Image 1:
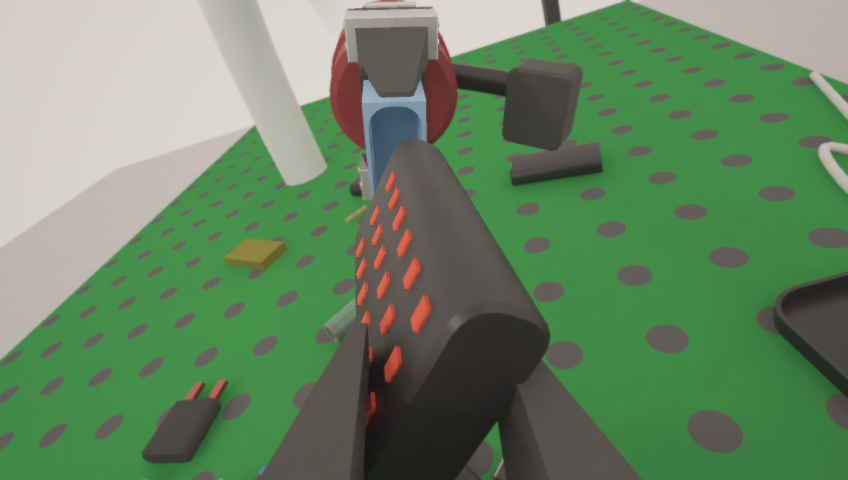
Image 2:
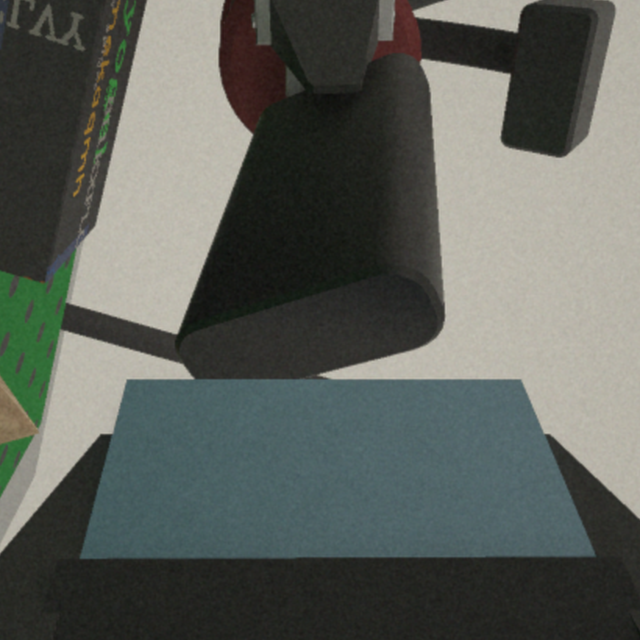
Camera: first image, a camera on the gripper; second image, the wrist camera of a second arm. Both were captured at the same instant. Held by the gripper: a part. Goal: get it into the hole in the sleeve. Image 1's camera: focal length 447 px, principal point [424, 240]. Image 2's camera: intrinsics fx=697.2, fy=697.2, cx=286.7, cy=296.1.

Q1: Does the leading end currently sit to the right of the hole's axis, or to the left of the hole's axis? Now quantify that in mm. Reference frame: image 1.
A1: left, 1 mm

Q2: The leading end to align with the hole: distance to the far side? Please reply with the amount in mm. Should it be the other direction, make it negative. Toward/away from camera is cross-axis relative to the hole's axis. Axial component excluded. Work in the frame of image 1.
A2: -2

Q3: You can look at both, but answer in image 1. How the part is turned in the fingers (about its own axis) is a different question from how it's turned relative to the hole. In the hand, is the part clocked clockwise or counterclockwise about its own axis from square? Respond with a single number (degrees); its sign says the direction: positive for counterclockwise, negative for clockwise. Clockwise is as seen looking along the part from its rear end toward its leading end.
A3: -24.4

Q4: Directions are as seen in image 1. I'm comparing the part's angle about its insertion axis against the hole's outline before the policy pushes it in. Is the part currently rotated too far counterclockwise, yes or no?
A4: No.

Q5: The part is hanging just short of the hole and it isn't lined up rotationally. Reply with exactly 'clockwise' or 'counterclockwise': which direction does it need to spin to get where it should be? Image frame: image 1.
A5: counterclockwise

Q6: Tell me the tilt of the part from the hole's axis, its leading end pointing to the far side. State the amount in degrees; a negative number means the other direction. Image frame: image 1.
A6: 8.1

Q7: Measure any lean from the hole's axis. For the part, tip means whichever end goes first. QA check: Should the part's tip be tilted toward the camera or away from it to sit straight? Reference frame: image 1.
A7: The tip should be tilted 8.1° toward the camera.

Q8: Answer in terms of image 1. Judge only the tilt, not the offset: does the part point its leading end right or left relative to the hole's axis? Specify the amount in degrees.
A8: left, 4.0°

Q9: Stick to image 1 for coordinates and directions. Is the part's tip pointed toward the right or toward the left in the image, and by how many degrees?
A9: Toward the left, 4.0°
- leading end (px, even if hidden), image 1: [398, 203]
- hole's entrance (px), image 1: [397, 167]
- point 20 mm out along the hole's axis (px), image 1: [399, 196]
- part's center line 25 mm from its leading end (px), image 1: [406, 238]
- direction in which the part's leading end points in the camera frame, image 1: [-0.15, -0.46, 0.87]
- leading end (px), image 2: [302, 340]
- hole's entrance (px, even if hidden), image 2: [321, 439]
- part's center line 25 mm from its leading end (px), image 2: [317, 248]
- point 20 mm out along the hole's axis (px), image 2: [314, 343]
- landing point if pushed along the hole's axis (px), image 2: [306, 442]
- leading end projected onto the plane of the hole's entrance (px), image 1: [396, 172]

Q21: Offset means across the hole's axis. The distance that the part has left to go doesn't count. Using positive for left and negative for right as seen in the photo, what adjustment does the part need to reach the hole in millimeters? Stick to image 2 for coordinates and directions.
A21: -2 mm
